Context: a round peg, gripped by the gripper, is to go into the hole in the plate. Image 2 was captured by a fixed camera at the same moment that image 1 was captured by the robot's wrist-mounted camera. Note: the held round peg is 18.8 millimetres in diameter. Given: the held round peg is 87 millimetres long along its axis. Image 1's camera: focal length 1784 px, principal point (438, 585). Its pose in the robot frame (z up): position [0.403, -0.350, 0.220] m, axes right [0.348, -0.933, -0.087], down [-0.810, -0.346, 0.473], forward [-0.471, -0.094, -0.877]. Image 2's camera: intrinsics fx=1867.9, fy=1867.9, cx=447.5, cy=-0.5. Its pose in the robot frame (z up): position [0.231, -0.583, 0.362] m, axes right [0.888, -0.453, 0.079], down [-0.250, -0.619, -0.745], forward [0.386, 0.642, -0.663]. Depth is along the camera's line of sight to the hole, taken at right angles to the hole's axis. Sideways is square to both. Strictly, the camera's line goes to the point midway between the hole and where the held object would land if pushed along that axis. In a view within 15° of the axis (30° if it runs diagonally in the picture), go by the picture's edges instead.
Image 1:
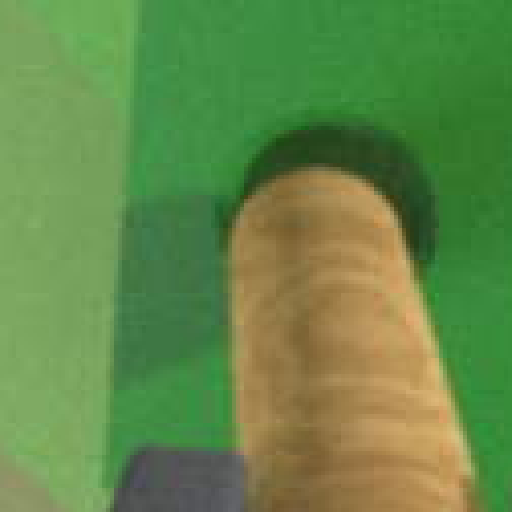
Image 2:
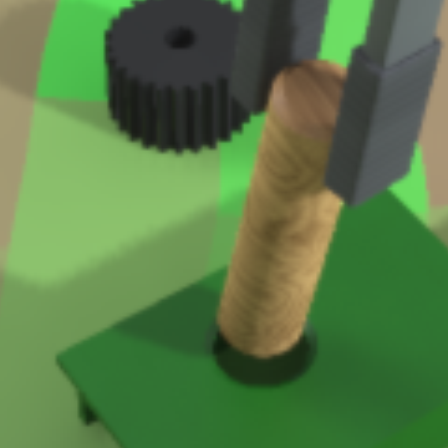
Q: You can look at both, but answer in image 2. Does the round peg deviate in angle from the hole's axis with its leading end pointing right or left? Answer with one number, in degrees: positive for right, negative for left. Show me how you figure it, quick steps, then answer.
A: Leading end at (259, 322)
50 mm back along its center line: (293, 199)
If it were straight, that would be at (262, 167)
The difference has a component of 31.3 px right
At about 4.97 px/mm, that's 31.3 / 4.97 = 6.3 mm
Its back end leans asin(6.3 / 50) = 7° that way, so its leading end points left
Answer: -7
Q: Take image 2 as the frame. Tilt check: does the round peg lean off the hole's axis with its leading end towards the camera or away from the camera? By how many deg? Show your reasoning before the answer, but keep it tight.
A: Leading end at (259, 322)
50 mm back along its center line: (293, 199)
If it were straight, that would be at (262, 167)
The difference has a component of 28.6 px towards the camera
At about 3.66 px/mm, that's 28.6 / 3.66 = 7.8 mm
Its back end leans asin(7.8 / 50) = 9° that way, so its leading end points away from the camera
Answer: away, 9°
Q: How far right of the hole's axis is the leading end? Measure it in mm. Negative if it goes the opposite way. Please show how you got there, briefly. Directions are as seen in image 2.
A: Leading end at (259, 322), hole at (261, 343)
Gap along the axis ≈ 8.0 mm
Pushed straight in, it lands at (259, 344)
Its miss has a component of 1.8 px left
Scale that way ≈ 4.49 px/mm
Offset = 1.8 / 4.49 = 0.4 mm
Answer: -0.4
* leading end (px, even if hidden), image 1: (316, 248)
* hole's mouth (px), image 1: (326, 222)
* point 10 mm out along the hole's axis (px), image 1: (313, 249)
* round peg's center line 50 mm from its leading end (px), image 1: (348, 437)
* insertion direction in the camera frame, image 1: [0.09, -0.47, 0.88]
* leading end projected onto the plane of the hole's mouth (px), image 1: (326, 226)
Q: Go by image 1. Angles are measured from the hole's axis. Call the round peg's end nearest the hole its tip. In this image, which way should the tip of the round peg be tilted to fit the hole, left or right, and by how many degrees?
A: Right, 11 degrees
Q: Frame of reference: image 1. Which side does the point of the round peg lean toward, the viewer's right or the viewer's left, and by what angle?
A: The viewer's left, 11°
